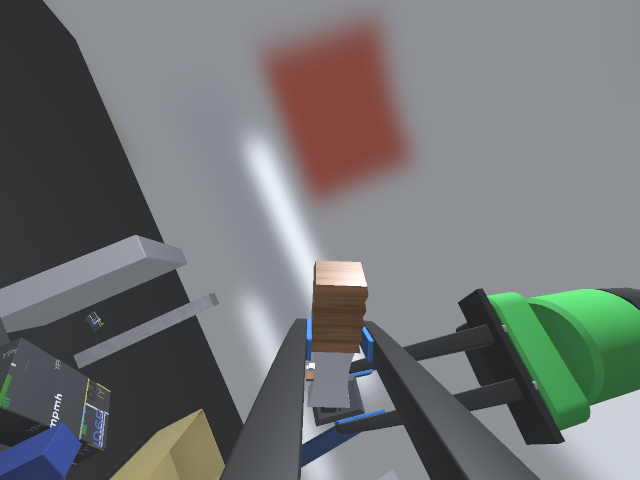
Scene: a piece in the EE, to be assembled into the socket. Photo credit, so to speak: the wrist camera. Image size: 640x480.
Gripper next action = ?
Swing the piece's back end 3° left and 33° toward the bottom of the picture, pivoting on its tip. Roll it 13° counterclockwise, as seen from its back end. Shift the piece 3 mm right and 2 mm toward the top of the picture. Then guide it straight in.
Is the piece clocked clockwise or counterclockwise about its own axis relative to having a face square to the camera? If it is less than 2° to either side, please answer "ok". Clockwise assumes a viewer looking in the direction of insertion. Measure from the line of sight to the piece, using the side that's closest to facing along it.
counterclockwise
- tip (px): [327, 408]
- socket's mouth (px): [332, 407]
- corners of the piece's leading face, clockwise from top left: [320, 403], [334, 404], [335, 413], [320, 413]
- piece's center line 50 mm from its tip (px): [335, 321]
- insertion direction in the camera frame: [0.00, 0.53, 0.85]
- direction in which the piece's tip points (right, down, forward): [-0.05, 0.91, 0.42]
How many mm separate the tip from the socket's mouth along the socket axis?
Unclear from nearly end-on: roughly 7 to 25 mm. A look from the side would settle it.
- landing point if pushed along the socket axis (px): [326, 410]
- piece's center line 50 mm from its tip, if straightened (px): [331, 398]
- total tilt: 33°
